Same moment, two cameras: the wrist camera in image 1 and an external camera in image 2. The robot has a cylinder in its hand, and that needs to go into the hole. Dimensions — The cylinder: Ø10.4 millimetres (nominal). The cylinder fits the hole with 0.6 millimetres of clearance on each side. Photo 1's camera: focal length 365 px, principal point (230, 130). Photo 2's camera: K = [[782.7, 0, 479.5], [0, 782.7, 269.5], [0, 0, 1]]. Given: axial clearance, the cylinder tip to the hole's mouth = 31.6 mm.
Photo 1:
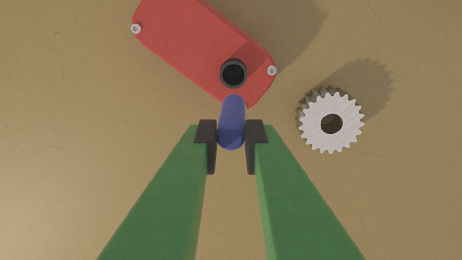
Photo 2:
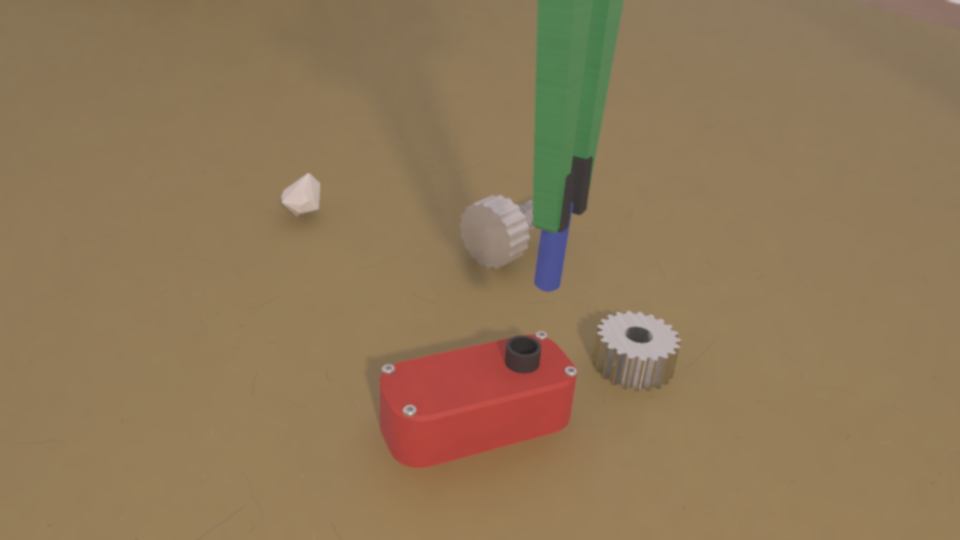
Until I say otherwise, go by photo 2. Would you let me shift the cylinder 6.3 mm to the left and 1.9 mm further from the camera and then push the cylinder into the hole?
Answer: Yes. It's already straight, so go ahead.
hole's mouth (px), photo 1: (233, 75)
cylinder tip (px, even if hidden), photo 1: (234, 104)
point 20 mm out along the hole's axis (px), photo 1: (233, 83)
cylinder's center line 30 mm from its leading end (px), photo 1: (231, 129)
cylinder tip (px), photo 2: (546, 286)
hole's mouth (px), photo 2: (523, 346)
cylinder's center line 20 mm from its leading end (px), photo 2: (553, 242)
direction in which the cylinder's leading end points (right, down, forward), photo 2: [-0.07, 0.83, 0.55]
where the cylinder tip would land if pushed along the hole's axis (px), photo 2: (538, 350)
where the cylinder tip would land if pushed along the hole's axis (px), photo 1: (234, 87)
